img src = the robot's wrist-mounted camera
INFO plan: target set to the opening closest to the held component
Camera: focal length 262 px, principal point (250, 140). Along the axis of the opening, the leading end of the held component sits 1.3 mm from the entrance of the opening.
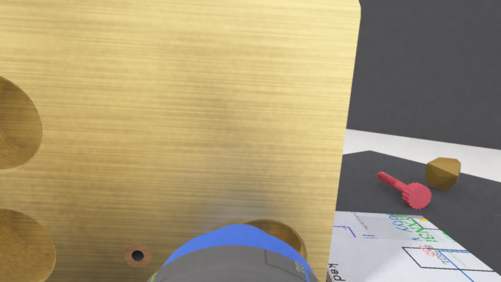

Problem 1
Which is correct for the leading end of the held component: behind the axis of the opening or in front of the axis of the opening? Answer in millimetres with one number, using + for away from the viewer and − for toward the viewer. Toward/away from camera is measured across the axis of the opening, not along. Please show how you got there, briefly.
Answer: Tip at (239, 259), opening at (262, 260)
Gap along the axis ≈ 1.3 mm
Pushed straight in, it lands at (239, 257)
Its miss has a component of 3.6 px toward the viewer
Scale that way ≈ 2.59 px/mm
Offset = 3.6 / 2.59 = 1.4 mm
So: -1.4

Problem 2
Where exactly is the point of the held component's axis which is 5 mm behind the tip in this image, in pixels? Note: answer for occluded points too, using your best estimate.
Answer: (238, 270)

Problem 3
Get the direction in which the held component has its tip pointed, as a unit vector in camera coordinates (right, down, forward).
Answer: [0.00, -0.20, 0.98]

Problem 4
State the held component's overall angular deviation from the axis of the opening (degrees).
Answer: 1
